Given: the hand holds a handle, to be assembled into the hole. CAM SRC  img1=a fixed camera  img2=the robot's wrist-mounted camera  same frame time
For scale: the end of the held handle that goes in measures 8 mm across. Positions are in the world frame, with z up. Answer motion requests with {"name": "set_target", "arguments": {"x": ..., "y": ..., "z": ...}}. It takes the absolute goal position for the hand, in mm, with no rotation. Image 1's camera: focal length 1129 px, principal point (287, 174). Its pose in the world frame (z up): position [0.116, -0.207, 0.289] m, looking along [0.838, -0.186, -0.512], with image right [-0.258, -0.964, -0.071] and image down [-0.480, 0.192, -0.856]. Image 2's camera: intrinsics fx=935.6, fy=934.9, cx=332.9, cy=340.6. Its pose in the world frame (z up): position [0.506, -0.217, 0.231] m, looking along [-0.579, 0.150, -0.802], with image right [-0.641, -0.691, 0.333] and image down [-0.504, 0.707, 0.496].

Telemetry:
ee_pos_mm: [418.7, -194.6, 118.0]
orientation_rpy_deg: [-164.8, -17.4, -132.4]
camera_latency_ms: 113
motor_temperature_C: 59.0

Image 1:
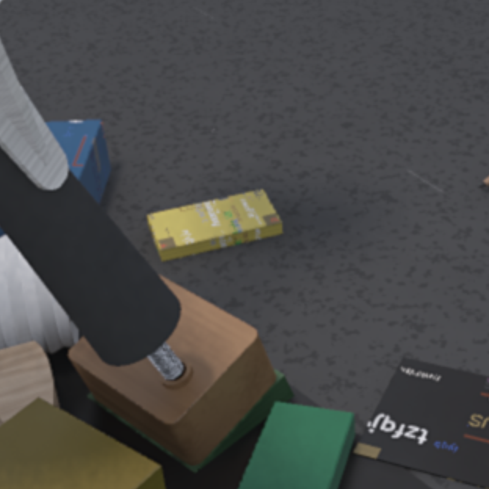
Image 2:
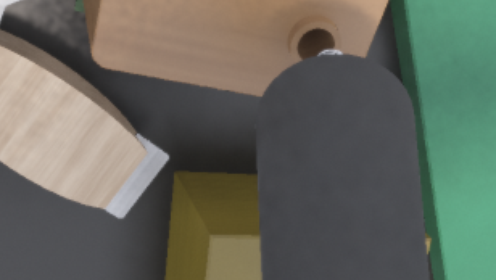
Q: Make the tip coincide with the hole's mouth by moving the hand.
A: {"name": "set_target", "arguments": {"x": 422.7, "y": -195.2, "z": 114.6}}
